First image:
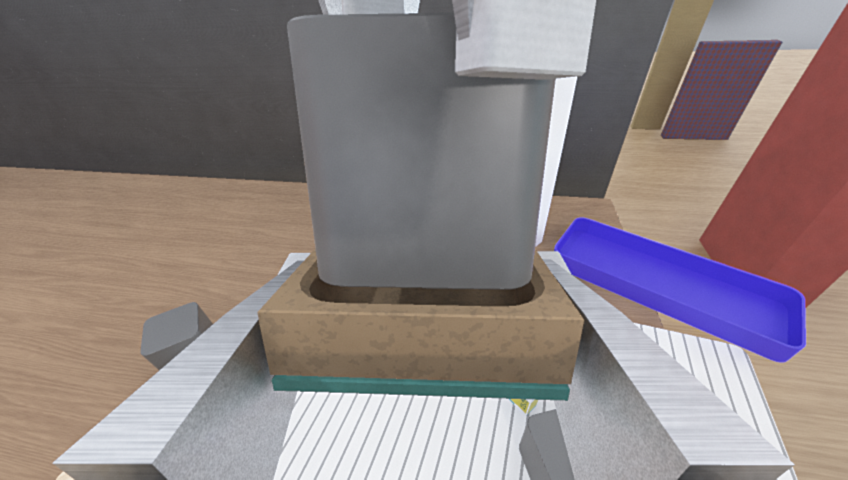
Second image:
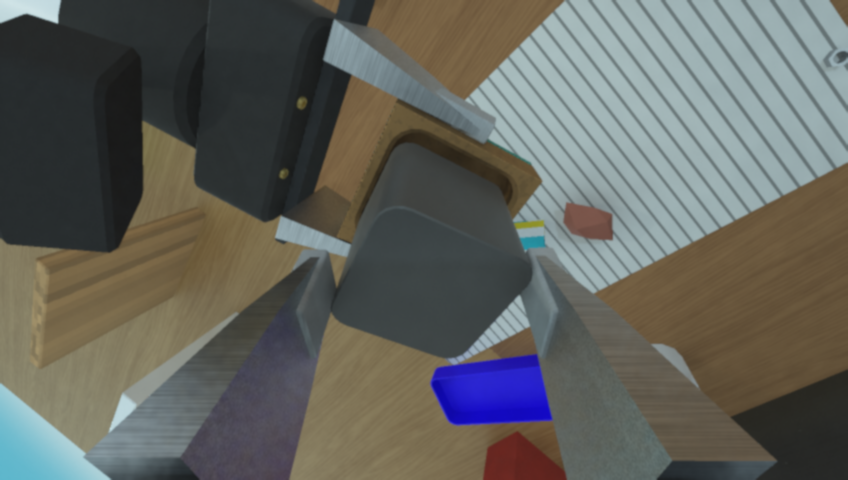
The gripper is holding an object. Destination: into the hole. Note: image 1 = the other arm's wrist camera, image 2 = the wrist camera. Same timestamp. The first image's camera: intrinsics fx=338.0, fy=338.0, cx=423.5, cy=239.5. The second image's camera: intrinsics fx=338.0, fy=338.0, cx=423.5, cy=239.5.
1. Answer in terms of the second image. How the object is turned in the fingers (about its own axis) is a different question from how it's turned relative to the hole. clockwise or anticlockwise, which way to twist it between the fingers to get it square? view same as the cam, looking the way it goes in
anticlockwise

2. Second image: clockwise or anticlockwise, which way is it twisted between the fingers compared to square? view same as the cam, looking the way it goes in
clockwise
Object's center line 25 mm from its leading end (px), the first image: [426, 160]

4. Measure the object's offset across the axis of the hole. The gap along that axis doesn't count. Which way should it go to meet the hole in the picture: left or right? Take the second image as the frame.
Right

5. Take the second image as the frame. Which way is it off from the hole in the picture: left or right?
Left
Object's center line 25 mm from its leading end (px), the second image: [427, 245]
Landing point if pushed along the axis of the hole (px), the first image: [426, 254]
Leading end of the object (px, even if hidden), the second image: [427, 213]
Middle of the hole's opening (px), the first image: [424, 250]
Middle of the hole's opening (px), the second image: [433, 211]
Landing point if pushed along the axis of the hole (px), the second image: [427, 210]

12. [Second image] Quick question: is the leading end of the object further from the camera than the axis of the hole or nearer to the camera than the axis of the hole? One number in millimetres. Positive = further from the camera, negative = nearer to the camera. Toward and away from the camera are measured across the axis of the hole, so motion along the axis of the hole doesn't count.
-0.5
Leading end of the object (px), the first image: [426, 246]
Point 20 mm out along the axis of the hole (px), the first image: [424, 186]
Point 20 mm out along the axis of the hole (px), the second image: [434, 235]
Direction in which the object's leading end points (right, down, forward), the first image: [0.00, 0.93, 0.36]
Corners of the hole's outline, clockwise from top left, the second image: [403, 124], [523, 186], [456, 276], [352, 233]
